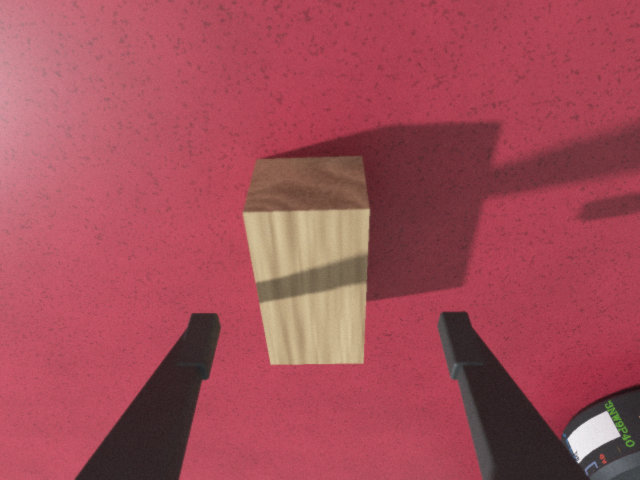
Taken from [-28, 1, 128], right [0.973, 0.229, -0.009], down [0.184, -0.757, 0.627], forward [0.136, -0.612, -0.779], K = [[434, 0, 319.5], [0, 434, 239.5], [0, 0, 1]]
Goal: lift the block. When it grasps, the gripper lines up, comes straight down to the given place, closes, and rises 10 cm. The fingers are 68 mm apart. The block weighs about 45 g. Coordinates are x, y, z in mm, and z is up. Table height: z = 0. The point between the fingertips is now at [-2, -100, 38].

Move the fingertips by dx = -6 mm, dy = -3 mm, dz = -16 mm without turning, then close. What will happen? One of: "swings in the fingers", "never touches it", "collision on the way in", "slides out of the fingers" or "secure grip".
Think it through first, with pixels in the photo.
Open fingertips: [209, 286] and [407, 284]
Their height above the table: 22 mm
Way in: clear.
The fingers overlap it by 9 mm from their tips.
Width at the pads: 34 mm
Once gripped, the pads press on it head-on.
Weight: about 45 g
Center of mass: [313, 267], 2 mm horizontally from the middle of where it's gripped
The pads can hold that.
Answer: secure grip

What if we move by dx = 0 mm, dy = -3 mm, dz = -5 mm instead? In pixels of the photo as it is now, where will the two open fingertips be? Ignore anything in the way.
[221, 315] and [431, 314]

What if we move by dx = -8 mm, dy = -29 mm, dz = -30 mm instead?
[209, 304] and [377, 303]
